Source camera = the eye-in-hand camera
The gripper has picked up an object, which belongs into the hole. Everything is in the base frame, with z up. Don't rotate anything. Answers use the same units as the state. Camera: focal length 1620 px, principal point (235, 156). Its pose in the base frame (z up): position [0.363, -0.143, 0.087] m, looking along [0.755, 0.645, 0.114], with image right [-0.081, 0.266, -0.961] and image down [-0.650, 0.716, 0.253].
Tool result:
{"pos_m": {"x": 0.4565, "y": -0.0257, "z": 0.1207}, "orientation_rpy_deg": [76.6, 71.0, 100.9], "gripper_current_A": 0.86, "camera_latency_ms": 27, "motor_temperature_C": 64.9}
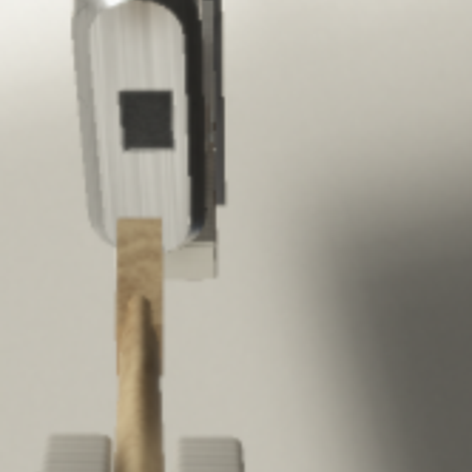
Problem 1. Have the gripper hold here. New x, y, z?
{"x": 0.4565, "y": -0.0257, "z": 0.1207}
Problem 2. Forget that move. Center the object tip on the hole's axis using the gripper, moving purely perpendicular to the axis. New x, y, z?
{"x": 0.4565, "y": -0.0240, "z": 0.1207}
